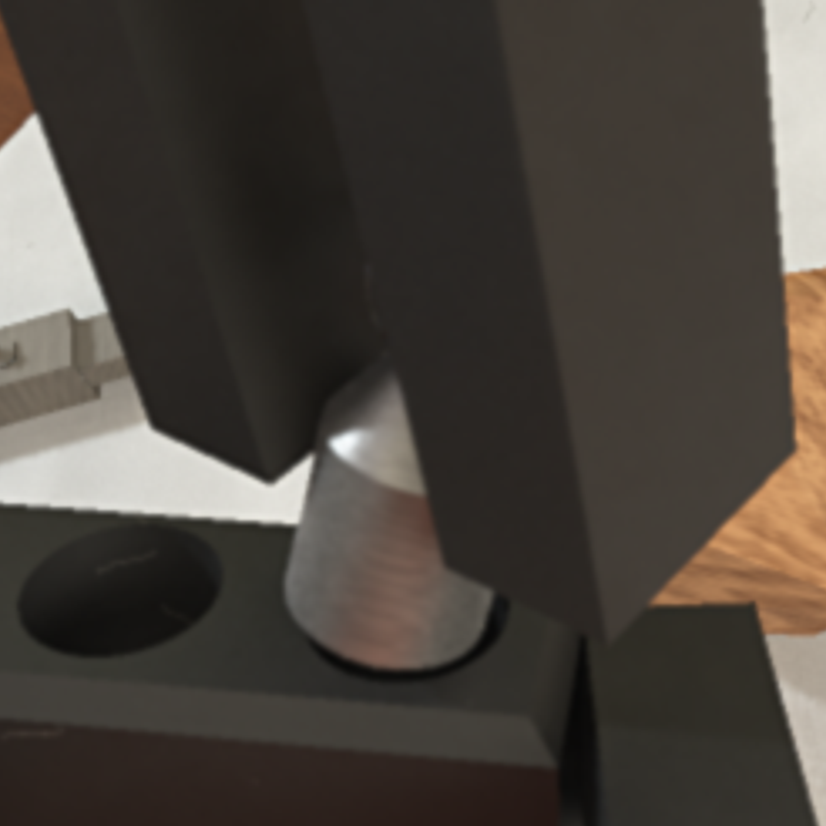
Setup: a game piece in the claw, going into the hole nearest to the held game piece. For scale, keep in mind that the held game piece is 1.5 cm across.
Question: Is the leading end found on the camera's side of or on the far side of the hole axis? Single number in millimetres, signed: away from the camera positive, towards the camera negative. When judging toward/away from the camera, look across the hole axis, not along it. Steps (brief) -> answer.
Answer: Leading end at [384, 605], hole at [406, 609]
Gap along the axis ≈ 2.1 mm
Pushed straight in, it lands at [386, 626]
Its miss has a component of 14.3 px towards the camera
Scale that way ≈ 8.91 px/mm
Offset = 14.3 / 8.91 = 1.6 mm
Answer: -1.6
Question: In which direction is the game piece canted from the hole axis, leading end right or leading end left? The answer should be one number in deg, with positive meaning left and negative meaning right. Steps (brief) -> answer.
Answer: Leading end at [384, 605]
10 mm back along its center line: [412, 496]
If it were straight, that would be at [373, 499]
The difference has a component of 39.3 px right
At about 14.13 px/mm, that's 39.3 / 14.13 = 2.8 mm
Its tail end leans asin(2.8 / 10) = 16° that way, so its leading end points left
Answer: 16
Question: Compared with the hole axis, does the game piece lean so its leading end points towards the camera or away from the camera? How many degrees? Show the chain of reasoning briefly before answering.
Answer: If it were straight, the game piece would be seen about 49° from end-on
It's seen about 52° from end-on
Its tail end leans 52 - 49 = 3° away from the camera, so its leading end points towards the camera
Answer: Towards, 3°
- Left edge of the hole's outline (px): [302, 621]
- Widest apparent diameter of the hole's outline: 207 px
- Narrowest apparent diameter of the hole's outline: 138 px
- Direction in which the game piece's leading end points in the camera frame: [-0.25, 0.84, 0.47]
